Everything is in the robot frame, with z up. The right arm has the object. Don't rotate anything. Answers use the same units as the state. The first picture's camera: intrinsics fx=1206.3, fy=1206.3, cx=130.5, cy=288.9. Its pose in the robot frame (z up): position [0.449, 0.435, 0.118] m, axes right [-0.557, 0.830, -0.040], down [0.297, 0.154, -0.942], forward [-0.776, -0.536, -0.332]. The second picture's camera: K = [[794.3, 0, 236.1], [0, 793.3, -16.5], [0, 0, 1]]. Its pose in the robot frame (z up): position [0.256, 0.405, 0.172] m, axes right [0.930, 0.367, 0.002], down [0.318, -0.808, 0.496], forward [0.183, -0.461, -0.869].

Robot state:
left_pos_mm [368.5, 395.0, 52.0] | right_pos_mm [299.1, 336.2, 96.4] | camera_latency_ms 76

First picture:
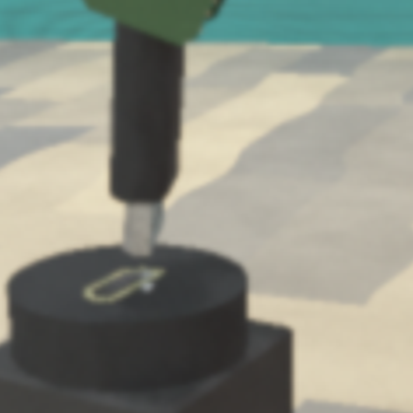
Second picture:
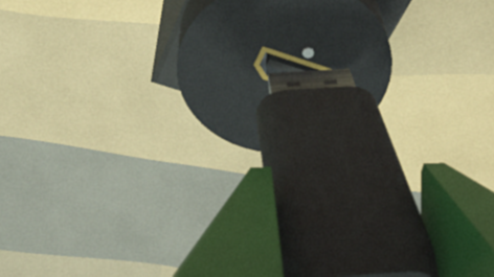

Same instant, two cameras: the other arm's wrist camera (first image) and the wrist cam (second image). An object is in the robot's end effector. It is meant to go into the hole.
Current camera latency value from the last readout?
76 ms
